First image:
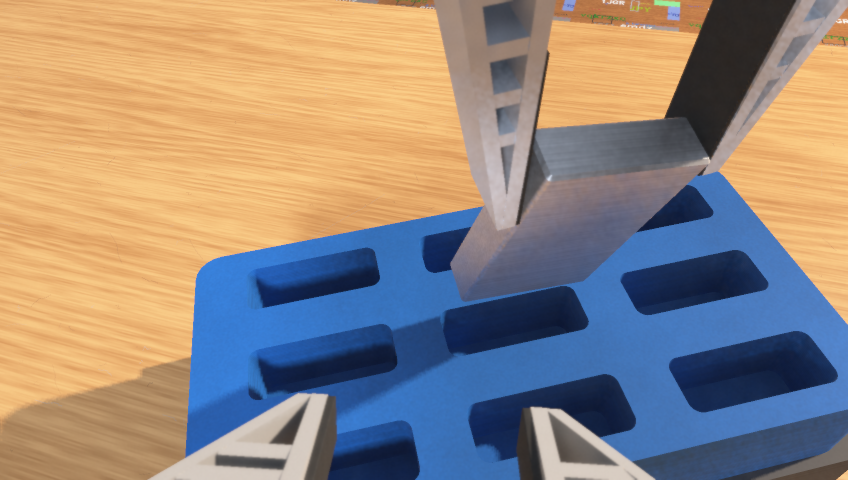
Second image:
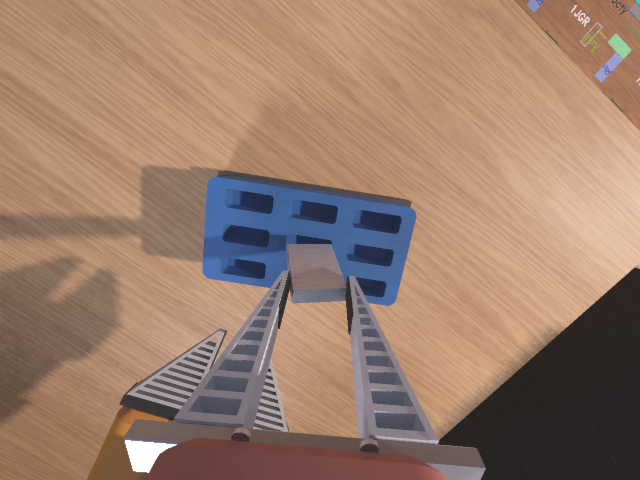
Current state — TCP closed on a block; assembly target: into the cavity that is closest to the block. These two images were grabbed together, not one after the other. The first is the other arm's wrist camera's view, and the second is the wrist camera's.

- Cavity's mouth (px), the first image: [513, 319]
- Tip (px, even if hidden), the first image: [518, 272]
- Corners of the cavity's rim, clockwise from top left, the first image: [437, 311], [571, 283], [592, 327], [450, 358]
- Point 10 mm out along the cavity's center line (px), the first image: [515, 296]
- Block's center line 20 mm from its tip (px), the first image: [552, 231]
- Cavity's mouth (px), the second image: [308, 245]
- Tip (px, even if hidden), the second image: [308, 249]
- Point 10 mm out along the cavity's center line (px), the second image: [307, 249]
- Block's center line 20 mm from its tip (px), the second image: [312, 265]
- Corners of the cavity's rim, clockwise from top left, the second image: [286, 233], [332, 240], [329, 257], [284, 250]
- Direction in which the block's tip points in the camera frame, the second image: [-0.17, -0.52, 0.84]
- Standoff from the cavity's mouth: 17 mm
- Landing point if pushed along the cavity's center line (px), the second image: [309, 243]
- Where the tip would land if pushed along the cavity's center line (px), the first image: [514, 313]
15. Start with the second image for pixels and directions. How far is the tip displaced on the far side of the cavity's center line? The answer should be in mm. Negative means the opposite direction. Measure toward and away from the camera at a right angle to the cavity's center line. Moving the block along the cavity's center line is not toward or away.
-2
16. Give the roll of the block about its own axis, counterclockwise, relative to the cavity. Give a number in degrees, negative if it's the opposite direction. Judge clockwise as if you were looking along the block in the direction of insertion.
+5
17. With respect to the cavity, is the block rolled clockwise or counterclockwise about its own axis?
Counterclockwise
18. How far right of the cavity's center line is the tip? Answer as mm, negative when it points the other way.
+1
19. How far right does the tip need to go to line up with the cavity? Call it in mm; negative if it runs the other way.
-1
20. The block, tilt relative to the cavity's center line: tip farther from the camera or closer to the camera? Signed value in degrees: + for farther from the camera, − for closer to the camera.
-15
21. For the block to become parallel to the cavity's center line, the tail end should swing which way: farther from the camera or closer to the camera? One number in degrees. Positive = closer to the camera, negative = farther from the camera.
+15
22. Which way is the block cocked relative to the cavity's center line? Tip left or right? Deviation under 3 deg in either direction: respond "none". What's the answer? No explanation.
Left
